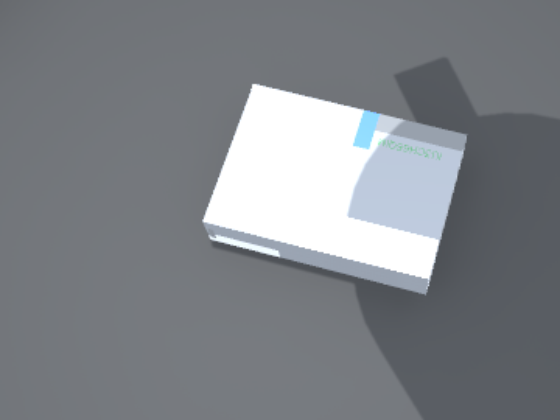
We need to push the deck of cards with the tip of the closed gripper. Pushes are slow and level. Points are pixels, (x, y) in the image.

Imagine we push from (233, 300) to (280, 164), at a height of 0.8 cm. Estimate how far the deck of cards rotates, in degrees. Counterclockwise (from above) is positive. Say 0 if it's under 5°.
-39

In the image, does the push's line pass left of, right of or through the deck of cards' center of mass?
Left of it

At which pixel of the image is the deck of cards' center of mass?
(338, 187)

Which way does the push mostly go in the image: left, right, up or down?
up
